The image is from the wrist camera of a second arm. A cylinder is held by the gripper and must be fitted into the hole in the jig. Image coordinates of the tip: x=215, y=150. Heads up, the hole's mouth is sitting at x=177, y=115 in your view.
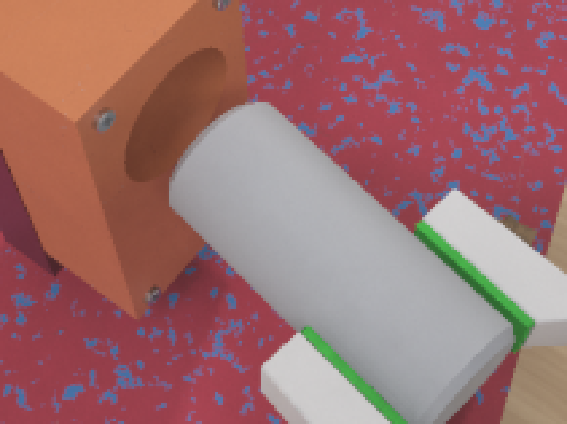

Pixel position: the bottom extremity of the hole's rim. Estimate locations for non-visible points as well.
x=133, y=181
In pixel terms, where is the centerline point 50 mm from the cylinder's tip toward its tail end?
x=395, y=321
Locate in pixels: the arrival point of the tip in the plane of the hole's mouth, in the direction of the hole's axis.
x=179, y=126
